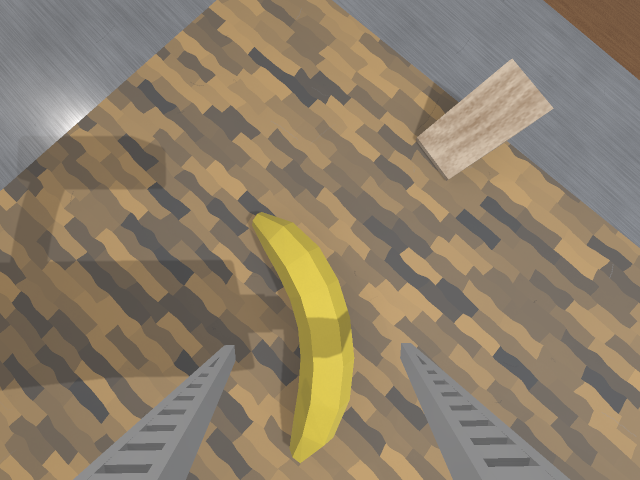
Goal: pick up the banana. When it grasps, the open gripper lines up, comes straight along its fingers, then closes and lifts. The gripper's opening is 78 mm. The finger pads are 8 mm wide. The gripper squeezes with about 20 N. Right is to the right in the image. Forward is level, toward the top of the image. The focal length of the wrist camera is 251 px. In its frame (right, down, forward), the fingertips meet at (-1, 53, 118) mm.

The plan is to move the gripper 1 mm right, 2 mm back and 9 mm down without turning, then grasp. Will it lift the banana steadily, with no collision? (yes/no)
no
